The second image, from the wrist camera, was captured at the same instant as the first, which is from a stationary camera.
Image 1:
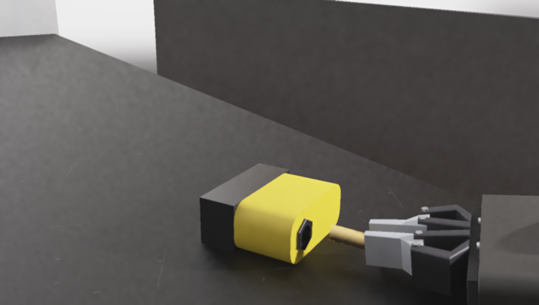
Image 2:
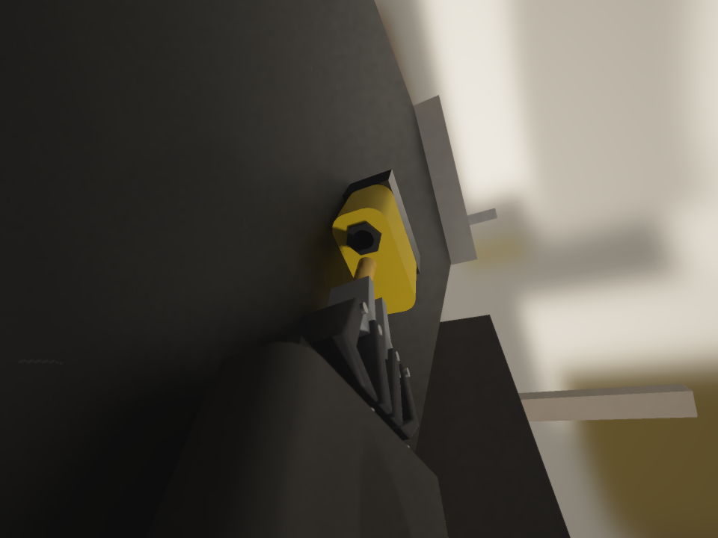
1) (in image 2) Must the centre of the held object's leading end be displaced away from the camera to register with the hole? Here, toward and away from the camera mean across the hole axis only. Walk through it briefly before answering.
Image 2: tip at (367, 263), hole at (363, 239)
Image 1: tip at (330, 232), hole at (306, 234)
Let g be the gap along the axis, d the offset away from image 2's camera, and s the offset to the right in image 2
s ≈ 7.2 mm
In image 2 it looks 12.9 mm out along the axis: 0.49 g + 0.87 d - 0.03 s = 12.9
In image 1 it looks 16.4 mm out along the axis: 0.93 g + 0.38 d + 0.05 s = 16.4
Solving: g = 14.4 mm, d = 7.0 mm
So: No
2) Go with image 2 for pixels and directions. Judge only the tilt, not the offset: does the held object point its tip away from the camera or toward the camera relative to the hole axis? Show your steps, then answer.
Tip at (367, 263)
10 mm back along its center line: (364, 275)
If it were straight, that would be at (364, 273)
The difference has a component of 2.7 px away from the camera
At about 1.37 px/mm, that's 2.7 / 1.37 = 2.0 mm
Its tail end leans asin(2.0 / 10) = 12° that way, so its tip points toward the camera
So: Toward
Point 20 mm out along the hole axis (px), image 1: (332, 241)
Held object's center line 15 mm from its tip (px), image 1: (351, 237)
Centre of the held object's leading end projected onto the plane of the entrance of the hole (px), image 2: (370, 252)
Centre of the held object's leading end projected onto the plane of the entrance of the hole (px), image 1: (312, 227)
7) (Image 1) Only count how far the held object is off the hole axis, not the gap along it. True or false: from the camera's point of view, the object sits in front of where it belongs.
False
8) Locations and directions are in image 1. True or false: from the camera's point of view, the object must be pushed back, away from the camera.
False
